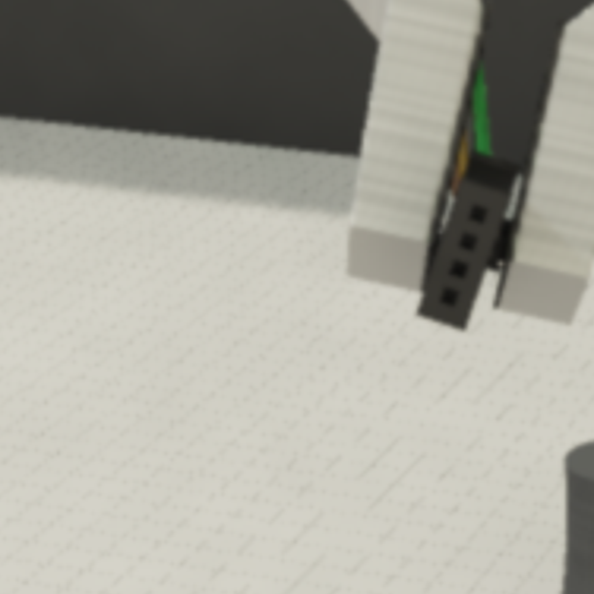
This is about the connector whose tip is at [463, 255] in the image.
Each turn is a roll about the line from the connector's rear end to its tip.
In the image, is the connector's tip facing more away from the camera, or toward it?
Toward
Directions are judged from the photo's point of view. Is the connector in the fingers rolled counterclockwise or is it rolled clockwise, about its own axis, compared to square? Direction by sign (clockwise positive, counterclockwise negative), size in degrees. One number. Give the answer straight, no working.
6
